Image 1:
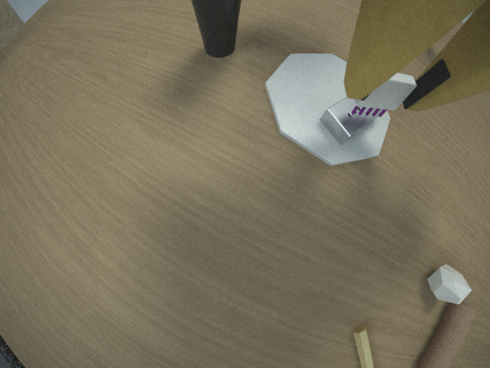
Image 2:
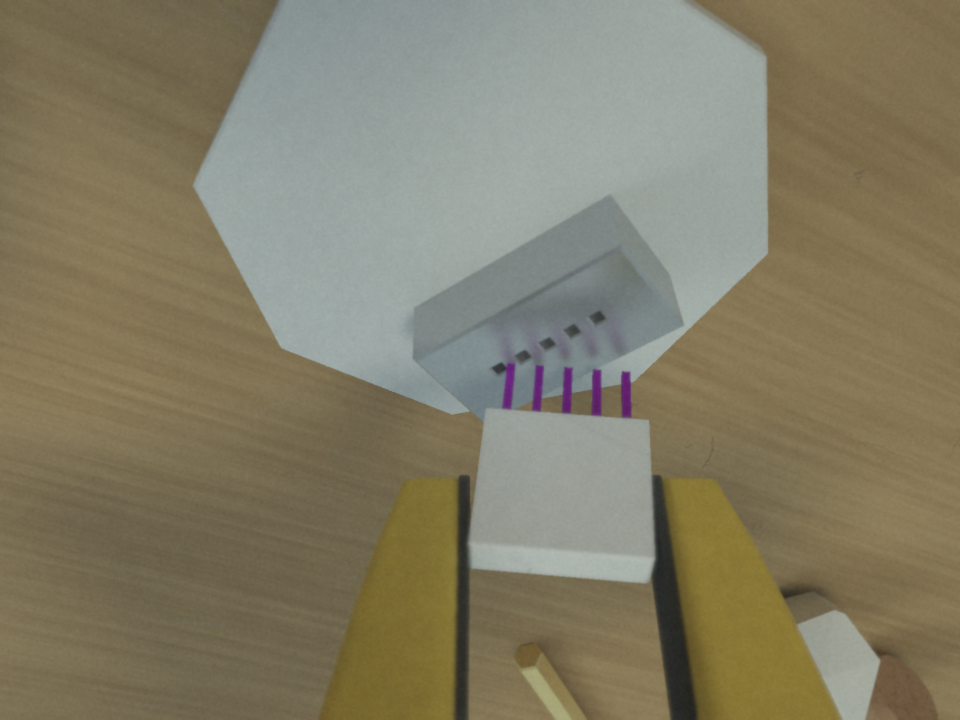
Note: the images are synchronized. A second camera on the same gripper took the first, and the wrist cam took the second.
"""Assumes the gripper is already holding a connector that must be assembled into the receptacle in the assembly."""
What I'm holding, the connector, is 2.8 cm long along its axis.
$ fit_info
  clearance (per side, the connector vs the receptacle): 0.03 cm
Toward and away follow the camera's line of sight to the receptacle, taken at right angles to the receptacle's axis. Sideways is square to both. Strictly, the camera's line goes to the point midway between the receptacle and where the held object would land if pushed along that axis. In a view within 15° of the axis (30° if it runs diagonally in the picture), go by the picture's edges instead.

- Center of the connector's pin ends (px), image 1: (366, 114)
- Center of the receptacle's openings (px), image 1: (358, 108)
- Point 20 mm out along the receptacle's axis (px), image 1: (382, 83)
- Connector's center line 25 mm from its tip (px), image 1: (392, 80)
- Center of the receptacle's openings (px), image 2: (547, 344)
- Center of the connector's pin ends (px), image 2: (568, 370)
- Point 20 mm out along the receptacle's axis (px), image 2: (563, 476)
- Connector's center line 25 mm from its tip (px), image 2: (560, 542)
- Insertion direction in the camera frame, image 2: [-0.03, -0.71, 0.71]
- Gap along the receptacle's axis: 1.1 mm
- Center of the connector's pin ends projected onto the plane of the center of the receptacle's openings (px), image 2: (567, 363)
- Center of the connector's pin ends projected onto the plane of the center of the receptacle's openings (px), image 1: (365, 115)

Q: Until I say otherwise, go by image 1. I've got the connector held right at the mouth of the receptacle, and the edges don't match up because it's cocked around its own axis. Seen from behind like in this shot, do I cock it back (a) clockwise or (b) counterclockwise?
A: b

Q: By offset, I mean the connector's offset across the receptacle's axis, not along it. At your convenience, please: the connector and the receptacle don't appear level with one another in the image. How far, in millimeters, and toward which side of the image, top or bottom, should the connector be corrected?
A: Toward the top, 4.2 mm

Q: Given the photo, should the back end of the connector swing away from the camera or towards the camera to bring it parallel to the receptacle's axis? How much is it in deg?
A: Away, 6°

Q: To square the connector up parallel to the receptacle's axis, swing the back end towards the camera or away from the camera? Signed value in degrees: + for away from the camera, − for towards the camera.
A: 6
